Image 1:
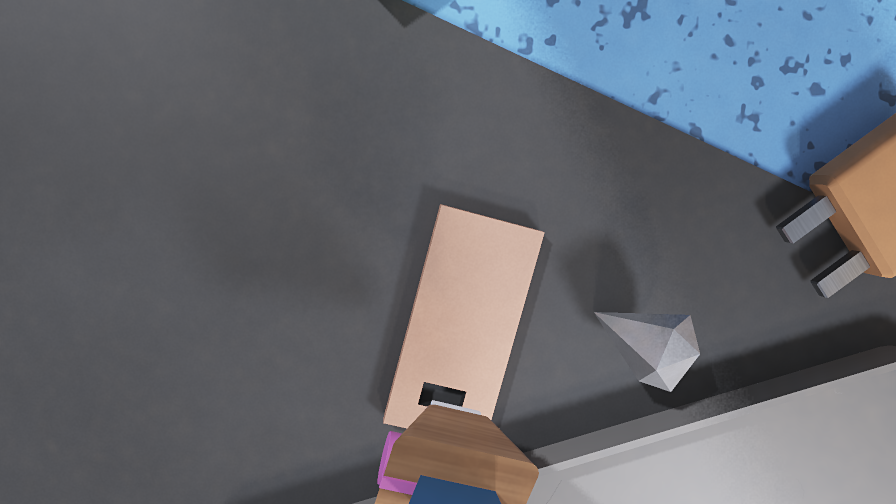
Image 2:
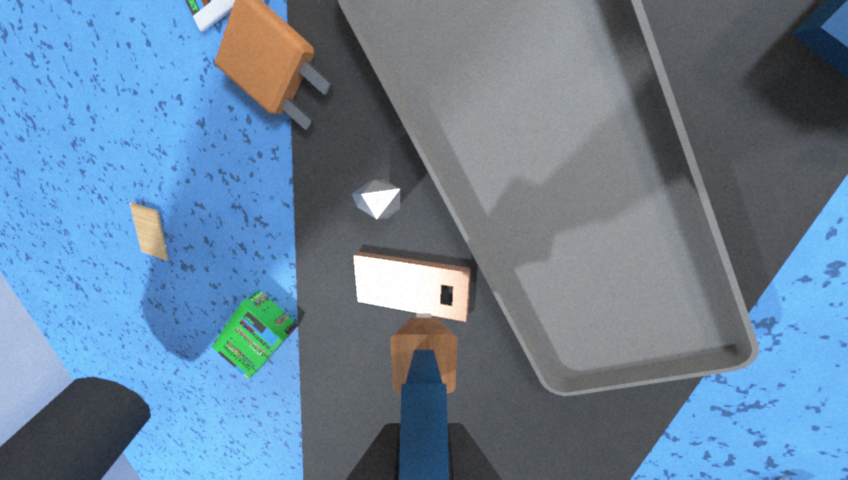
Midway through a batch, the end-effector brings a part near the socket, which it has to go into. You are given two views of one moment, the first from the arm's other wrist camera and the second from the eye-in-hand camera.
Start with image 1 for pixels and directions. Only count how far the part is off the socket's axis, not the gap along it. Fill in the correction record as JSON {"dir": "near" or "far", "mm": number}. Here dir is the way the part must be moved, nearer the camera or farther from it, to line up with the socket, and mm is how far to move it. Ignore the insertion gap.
{"dir": "far", "mm": 4.8}
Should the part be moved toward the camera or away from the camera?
away from the camera
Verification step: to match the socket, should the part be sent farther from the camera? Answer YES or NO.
YES
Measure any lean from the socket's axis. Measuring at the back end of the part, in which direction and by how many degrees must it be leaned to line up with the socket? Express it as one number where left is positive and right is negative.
-8°
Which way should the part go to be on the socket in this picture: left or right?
left
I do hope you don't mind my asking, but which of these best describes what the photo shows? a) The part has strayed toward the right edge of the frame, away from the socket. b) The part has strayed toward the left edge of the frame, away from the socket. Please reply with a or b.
a
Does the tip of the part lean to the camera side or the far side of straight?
It leans to the camera side, by 15°.
